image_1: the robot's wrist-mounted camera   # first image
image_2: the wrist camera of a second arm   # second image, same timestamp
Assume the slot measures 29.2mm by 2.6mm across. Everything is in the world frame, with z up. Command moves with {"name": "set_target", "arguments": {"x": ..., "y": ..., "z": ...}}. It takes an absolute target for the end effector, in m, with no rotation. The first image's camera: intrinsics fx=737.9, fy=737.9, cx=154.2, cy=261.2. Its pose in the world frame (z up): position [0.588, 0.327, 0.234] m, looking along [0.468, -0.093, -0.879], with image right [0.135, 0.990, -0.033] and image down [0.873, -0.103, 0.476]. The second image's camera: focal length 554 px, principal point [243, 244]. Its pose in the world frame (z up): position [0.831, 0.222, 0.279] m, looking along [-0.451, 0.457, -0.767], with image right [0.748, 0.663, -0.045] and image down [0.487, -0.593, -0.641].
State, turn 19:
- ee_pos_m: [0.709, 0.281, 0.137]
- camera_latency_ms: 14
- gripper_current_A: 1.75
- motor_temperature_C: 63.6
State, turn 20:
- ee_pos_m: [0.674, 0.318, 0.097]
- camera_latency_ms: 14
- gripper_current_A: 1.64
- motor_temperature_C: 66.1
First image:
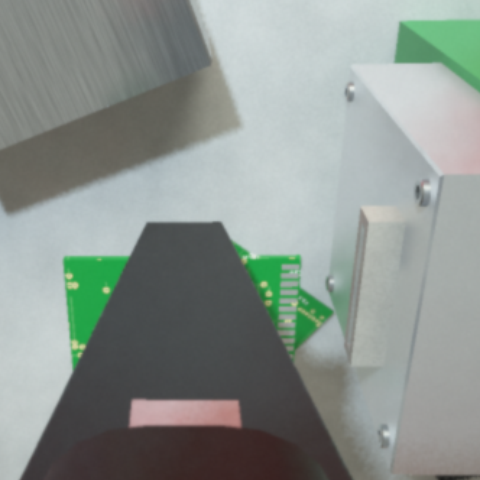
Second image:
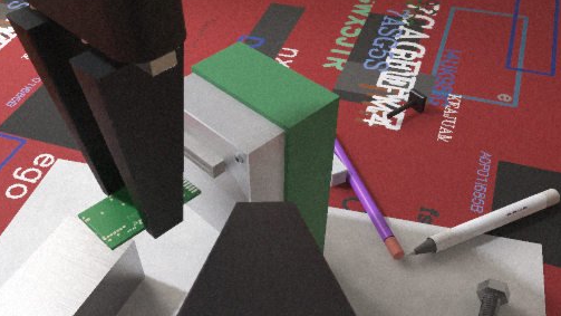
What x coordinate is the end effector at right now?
0.674
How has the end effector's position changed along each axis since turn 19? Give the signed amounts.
[-0.035, 0.037, -0.040]
